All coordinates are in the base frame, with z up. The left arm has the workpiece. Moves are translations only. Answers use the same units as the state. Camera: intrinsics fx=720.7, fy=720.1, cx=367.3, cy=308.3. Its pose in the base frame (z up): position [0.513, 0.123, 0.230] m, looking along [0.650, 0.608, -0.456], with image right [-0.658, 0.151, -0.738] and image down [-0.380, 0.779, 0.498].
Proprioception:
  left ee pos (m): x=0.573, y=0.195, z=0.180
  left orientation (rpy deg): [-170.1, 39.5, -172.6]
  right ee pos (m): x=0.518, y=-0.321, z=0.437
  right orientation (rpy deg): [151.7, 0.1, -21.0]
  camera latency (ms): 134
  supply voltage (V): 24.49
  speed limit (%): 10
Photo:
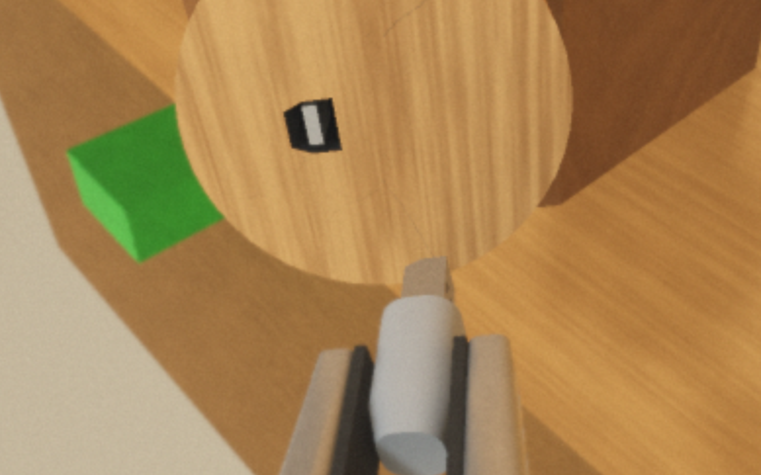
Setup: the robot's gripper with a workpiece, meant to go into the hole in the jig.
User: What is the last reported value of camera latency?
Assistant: 134 ms

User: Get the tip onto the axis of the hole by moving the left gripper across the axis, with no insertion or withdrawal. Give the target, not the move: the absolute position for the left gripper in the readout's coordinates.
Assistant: x=0.584, y=0.168, z=0.191
